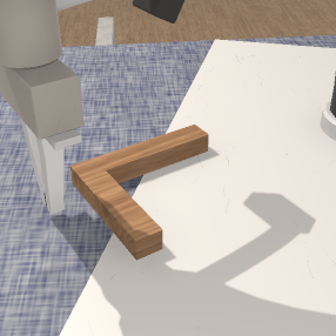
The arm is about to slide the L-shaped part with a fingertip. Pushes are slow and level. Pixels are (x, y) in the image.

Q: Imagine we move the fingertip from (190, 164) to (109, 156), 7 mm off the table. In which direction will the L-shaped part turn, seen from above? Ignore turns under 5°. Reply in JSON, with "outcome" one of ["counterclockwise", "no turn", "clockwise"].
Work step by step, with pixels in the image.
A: In the image, it goes mostly left.
The center of mass is at (133, 178).
The push's line passes above the center of mass.
Pushing left, above the center of mass, turns it counterclockwise.
Answer: {"outcome": "counterclockwise"}
